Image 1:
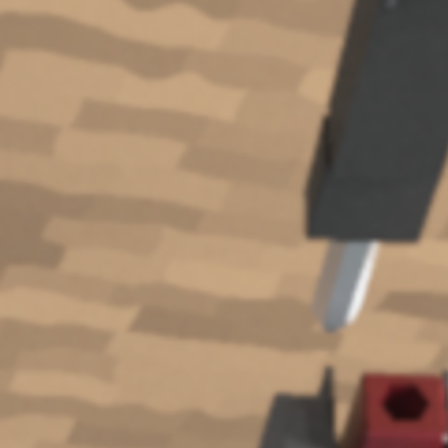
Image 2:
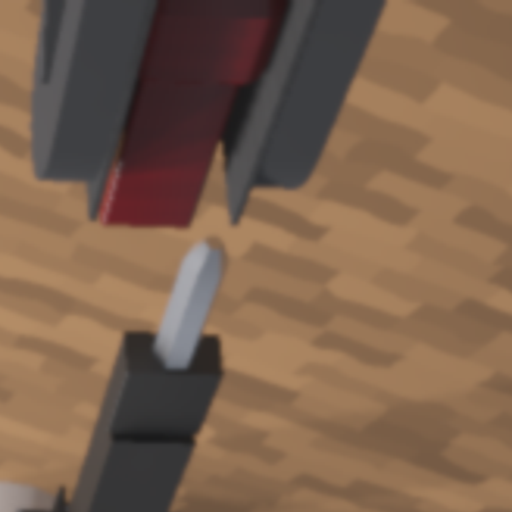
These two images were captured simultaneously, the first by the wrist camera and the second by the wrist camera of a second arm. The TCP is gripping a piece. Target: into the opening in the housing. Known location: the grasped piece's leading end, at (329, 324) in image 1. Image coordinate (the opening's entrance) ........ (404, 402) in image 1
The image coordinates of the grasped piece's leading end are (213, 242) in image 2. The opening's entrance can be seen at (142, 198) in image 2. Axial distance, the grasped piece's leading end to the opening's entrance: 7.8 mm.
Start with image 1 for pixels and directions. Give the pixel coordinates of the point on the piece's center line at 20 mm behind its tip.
(372, 179)

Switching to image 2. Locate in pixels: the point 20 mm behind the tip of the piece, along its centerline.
(162, 385)

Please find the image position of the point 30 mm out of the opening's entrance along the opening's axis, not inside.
(76, 419)

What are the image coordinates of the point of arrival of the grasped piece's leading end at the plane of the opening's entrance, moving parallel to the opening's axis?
(237, 177)

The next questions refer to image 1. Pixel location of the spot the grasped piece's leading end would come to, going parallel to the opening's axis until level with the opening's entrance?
(314, 374)

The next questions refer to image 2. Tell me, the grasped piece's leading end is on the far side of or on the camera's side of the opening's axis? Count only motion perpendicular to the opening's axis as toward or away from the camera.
far side

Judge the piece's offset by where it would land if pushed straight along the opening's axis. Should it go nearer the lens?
Yes
